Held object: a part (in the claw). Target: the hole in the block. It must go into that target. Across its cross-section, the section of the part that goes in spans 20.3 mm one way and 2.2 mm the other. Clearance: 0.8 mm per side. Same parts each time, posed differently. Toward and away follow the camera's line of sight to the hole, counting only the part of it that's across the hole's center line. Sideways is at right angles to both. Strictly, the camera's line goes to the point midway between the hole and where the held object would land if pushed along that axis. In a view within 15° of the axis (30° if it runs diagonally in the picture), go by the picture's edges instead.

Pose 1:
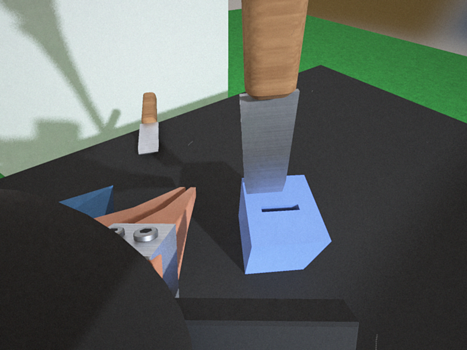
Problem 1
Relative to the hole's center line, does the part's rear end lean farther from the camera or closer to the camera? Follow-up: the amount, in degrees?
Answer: 3° farther

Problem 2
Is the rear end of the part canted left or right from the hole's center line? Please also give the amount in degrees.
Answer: 7° left

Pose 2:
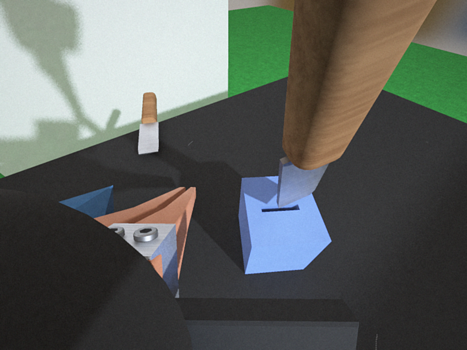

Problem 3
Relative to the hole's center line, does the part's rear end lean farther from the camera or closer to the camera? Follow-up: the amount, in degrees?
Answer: 18° closer

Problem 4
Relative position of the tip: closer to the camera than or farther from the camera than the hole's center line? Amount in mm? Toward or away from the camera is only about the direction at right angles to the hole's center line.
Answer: 3.2 mm farther

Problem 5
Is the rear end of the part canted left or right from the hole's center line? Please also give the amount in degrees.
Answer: 3° left

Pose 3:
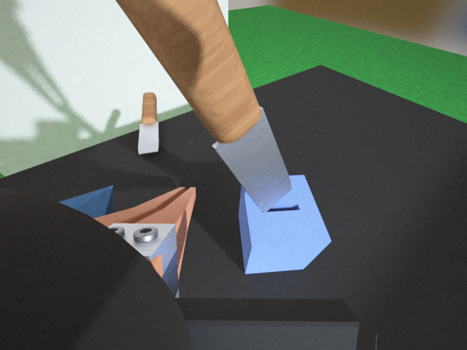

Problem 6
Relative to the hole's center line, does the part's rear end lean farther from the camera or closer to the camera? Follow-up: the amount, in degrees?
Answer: 14° closer

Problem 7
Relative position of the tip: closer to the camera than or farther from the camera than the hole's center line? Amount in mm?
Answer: 4.9 mm closer

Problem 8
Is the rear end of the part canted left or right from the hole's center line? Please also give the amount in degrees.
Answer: 22° left

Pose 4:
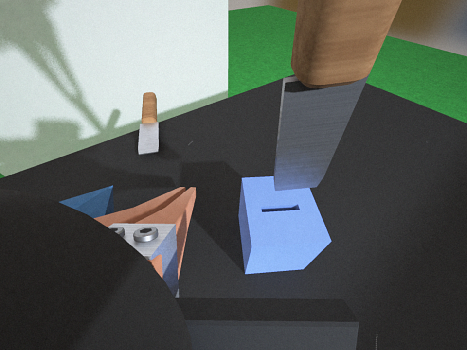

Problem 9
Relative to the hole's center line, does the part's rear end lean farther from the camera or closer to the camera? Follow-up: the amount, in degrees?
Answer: 7° closer

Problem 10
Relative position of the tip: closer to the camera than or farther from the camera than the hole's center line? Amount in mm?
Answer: 4.4 mm closer

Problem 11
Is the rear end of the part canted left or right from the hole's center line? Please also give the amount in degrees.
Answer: 5° left

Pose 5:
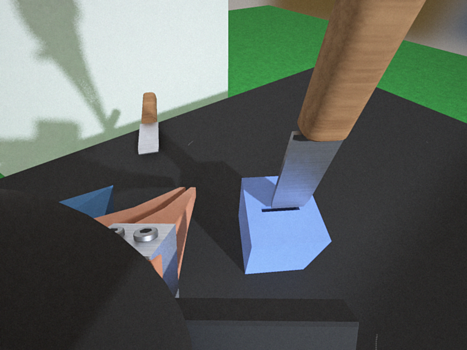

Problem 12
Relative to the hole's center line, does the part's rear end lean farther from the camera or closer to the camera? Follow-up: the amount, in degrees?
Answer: 0°

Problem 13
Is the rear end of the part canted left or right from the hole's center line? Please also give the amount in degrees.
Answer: 0°

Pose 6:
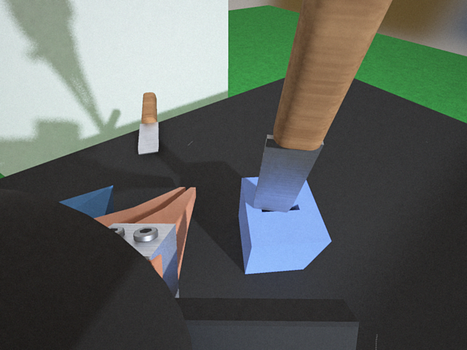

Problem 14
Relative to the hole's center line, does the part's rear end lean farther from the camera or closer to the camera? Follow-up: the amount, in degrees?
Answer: 1° closer

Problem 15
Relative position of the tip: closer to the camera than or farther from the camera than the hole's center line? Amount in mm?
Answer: 3.5 mm closer

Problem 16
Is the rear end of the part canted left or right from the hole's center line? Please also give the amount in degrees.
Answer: 1° right

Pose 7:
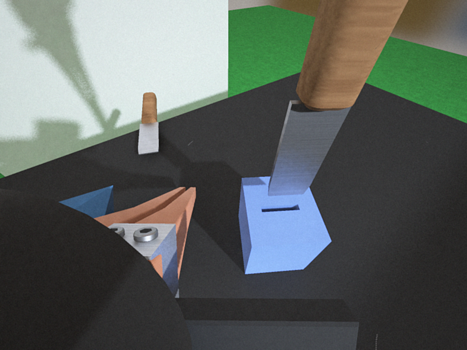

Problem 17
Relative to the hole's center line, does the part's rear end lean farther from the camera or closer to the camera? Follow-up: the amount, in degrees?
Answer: 0°

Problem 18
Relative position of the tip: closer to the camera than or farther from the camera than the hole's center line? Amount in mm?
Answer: 0.0 mm

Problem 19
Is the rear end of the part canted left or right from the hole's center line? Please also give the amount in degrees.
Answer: 0°

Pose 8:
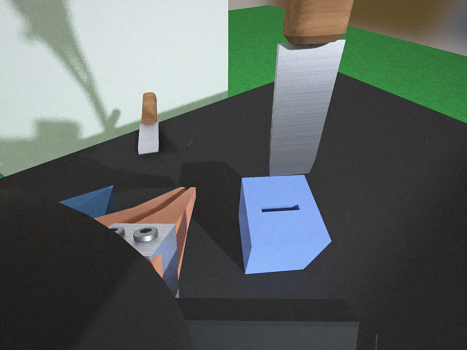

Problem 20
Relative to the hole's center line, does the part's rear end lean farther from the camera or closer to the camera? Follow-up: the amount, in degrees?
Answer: 8° farther

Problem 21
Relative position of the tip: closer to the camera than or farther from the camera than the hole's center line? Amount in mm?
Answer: 0.7 mm farther

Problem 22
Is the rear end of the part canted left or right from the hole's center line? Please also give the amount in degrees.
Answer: 8° left
